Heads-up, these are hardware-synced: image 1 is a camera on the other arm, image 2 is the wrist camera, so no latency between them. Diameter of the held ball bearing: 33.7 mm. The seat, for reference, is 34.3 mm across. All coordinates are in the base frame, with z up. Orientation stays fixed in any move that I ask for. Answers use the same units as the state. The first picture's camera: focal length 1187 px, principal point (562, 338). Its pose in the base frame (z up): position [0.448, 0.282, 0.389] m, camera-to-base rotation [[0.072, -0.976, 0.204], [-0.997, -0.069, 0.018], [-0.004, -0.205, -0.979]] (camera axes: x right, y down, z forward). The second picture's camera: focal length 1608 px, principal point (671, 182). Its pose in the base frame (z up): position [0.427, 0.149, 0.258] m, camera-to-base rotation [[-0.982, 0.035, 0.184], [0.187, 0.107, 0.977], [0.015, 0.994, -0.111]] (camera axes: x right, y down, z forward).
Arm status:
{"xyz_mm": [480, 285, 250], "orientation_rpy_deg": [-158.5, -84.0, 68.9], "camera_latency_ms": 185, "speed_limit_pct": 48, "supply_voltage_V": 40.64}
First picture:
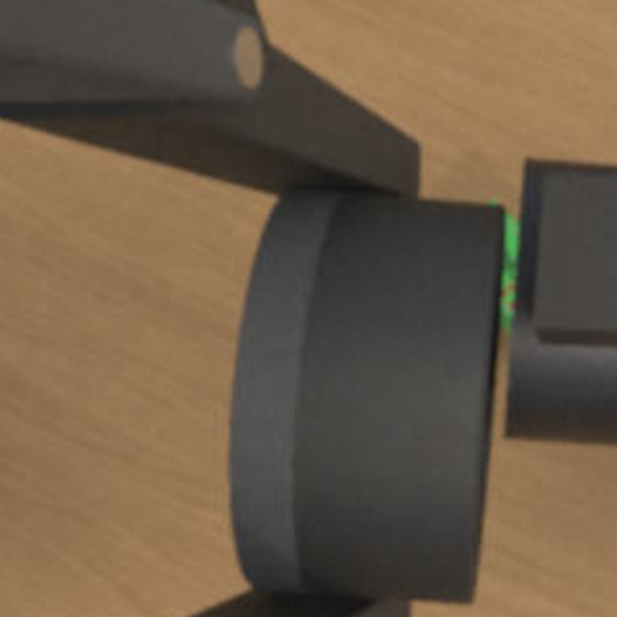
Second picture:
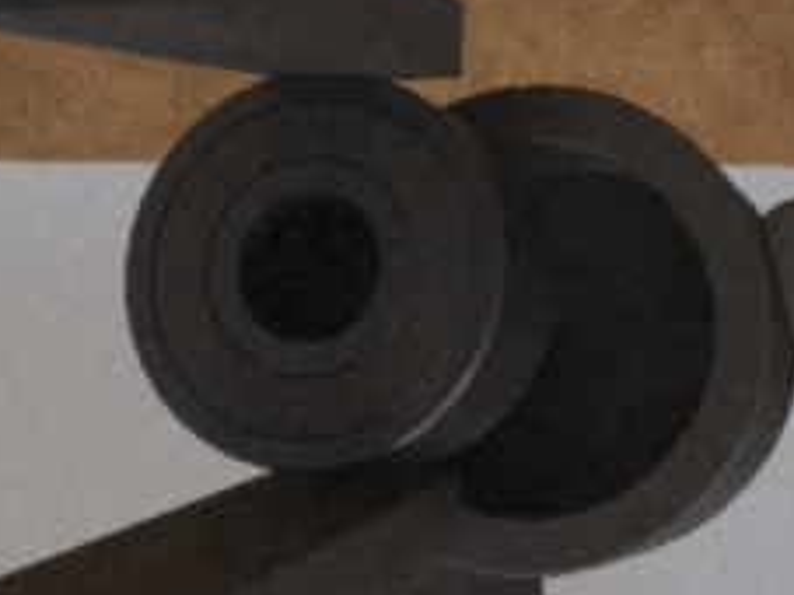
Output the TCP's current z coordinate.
250 mm
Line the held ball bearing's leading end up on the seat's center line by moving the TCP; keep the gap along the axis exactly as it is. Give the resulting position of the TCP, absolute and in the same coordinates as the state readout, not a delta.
[467, 285, 254]
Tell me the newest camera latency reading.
185 ms
